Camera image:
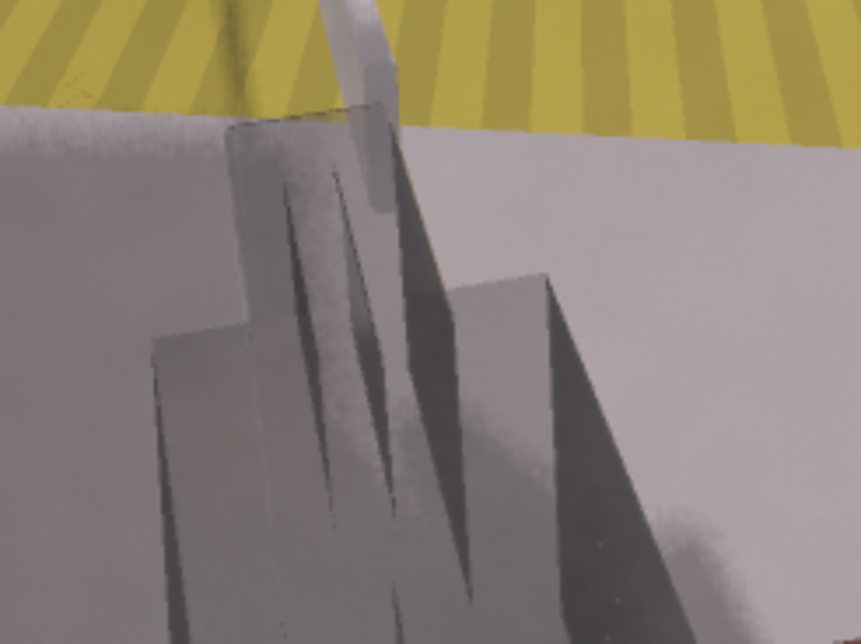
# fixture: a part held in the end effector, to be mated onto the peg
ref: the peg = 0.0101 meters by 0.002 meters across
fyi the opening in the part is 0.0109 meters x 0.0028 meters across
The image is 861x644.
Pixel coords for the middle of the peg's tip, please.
(383, 137)
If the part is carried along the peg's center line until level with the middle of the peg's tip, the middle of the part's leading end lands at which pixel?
(297, 148)
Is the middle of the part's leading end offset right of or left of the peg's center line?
Left
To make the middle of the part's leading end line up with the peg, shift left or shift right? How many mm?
Right, 5 mm
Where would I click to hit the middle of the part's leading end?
(317, 250)
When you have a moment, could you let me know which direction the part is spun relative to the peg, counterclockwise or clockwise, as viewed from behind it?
Counterclockwise
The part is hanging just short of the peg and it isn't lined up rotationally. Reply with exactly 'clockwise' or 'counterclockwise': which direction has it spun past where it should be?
counterclockwise
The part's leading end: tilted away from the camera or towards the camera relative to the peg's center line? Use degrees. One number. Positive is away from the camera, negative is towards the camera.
0
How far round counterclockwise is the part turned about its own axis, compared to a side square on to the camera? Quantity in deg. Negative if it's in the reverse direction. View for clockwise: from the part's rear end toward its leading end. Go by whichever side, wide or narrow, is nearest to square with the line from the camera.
-6
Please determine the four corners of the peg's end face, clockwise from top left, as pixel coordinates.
(362, 63), (397, 58), (403, 210), (369, 214)
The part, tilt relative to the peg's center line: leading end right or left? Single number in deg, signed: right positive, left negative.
-1
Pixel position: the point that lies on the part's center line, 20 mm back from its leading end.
(386, 574)
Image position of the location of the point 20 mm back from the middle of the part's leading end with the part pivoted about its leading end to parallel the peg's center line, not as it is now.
(381, 574)
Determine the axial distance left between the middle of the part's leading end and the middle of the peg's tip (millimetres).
9 mm
